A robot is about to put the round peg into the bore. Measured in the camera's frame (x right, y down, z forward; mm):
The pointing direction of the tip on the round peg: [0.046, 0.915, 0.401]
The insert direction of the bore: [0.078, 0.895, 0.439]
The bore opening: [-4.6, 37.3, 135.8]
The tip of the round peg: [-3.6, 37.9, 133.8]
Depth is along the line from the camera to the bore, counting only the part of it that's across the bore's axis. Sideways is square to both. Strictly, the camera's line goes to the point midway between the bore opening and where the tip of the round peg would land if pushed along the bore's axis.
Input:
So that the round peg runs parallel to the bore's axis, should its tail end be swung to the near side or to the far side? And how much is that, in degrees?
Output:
near side, 2.3°

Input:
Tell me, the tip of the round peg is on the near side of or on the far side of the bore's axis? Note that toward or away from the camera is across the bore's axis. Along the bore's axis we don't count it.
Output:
near side

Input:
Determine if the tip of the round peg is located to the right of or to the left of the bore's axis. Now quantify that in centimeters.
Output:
right, 0.1 cm

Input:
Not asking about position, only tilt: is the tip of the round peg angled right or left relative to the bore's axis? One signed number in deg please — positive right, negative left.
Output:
-2.1
